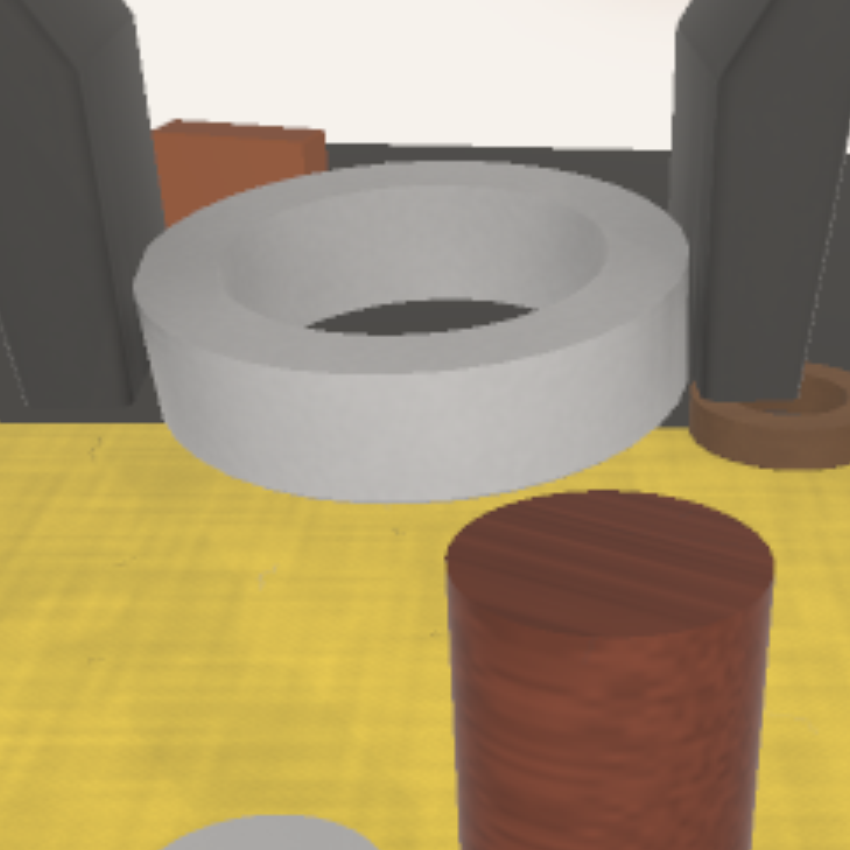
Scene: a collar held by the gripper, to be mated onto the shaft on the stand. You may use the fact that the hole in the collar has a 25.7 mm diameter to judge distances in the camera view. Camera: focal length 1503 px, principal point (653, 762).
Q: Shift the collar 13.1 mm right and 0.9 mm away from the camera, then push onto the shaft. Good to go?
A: Not yet. Swing the collar's top 3° right and 6° away from the camera, pivoting on its leading end. Then make that move, and push it straight on.
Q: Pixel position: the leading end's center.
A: (428, 373)
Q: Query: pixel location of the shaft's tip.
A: (610, 557)
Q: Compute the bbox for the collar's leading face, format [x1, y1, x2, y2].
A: [162, 272, 687, 506]
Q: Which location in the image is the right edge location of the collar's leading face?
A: (686, 363)
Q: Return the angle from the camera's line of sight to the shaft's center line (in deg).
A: 64°
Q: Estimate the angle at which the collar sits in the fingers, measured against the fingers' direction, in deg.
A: 6°
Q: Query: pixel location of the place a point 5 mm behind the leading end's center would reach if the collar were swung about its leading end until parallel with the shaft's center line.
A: (424, 302)
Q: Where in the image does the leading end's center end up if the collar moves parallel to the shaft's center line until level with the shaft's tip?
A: (438, 563)
